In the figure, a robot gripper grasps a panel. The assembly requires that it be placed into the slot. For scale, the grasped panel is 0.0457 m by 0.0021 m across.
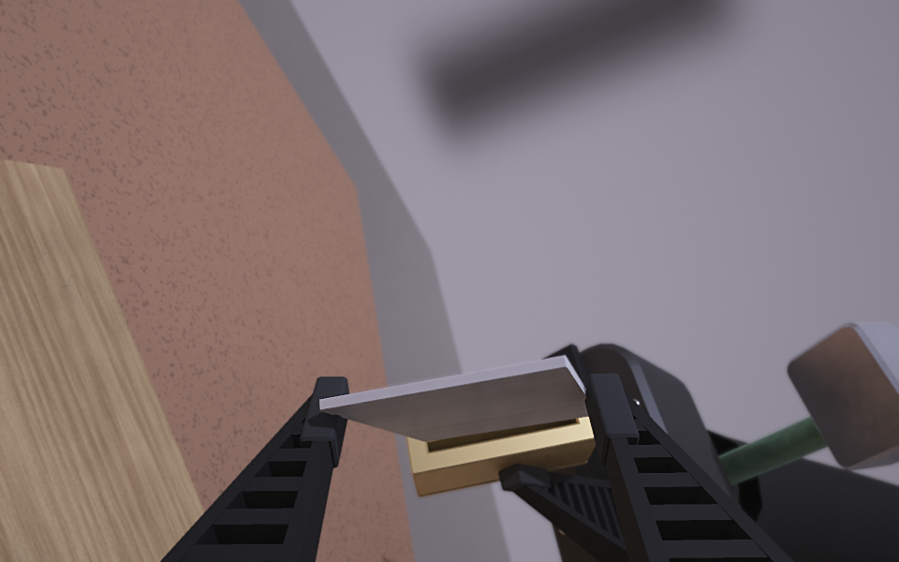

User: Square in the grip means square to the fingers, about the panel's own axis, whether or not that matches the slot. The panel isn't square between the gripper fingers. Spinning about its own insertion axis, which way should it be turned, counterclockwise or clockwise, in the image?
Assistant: clockwise
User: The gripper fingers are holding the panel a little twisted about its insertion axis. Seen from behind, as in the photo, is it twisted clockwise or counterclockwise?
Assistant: Counterclockwise
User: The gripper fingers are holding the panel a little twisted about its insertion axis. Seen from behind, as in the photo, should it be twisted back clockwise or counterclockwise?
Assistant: Clockwise
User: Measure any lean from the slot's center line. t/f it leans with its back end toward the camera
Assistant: true
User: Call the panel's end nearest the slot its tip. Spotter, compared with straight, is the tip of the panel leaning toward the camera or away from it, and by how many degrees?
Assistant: Away from the camera, 16.0°
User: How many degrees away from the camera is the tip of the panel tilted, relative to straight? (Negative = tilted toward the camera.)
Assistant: 16.0°
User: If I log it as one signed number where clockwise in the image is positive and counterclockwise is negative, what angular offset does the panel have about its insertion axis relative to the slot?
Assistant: 6.9°
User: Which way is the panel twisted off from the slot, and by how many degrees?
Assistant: Clockwise, 6.9°
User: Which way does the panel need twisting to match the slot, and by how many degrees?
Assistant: Counterclockwise, 6.9°
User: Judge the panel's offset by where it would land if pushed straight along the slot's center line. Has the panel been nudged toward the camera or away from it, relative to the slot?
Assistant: Toward it
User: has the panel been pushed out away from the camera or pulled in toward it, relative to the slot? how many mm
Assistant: pulled in toward the camera, 9.2 mm
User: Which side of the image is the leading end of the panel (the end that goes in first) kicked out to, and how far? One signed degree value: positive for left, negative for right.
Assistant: -14.1°
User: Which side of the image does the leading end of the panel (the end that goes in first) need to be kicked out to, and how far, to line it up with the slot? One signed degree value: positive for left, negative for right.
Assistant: 14.1°
